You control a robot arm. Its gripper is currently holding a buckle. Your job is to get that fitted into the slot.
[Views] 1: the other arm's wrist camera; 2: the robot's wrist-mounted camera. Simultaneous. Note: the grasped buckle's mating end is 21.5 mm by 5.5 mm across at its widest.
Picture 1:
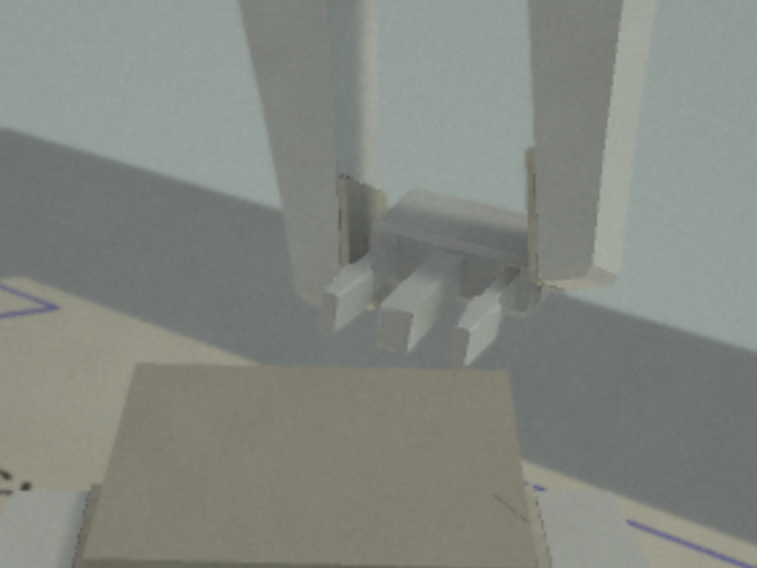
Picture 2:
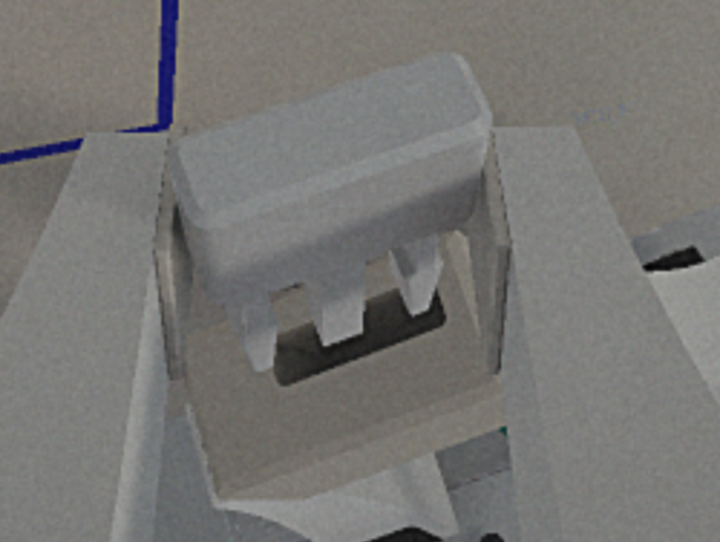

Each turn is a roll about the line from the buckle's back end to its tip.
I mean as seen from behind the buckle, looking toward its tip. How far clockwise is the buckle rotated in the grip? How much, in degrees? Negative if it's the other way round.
-20

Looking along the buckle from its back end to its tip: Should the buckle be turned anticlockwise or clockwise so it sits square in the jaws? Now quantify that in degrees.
20° clockwise
